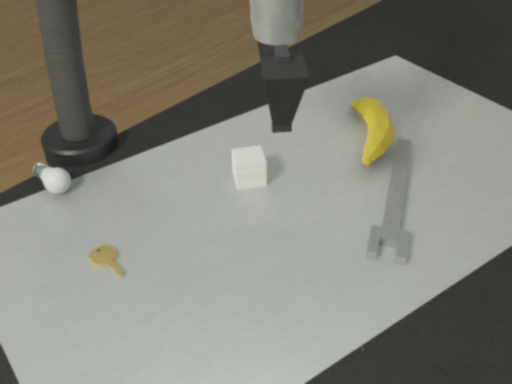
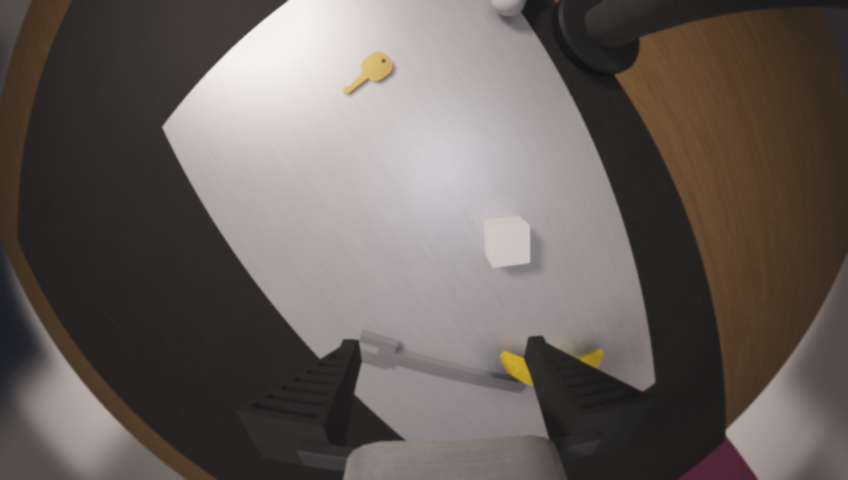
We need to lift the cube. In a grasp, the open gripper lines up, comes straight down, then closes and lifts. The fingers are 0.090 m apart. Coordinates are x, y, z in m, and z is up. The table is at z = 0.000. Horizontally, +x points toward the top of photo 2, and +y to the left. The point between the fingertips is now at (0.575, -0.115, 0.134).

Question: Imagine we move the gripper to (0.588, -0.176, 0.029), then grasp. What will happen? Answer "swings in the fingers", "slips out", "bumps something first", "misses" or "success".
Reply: success

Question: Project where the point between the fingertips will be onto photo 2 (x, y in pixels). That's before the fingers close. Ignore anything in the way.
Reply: (509, 257)

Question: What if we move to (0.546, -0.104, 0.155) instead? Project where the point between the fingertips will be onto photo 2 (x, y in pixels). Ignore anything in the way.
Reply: (422, 415)

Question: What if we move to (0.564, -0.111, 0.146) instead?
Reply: (437, 381)

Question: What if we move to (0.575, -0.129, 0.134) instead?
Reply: (469, 351)

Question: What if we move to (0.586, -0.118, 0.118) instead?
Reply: (448, 319)

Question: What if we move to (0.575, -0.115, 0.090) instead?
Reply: (440, 309)

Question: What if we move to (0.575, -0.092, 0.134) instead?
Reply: (400, 352)

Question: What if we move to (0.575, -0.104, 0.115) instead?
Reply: (422, 332)

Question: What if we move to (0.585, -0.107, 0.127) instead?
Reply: (428, 330)
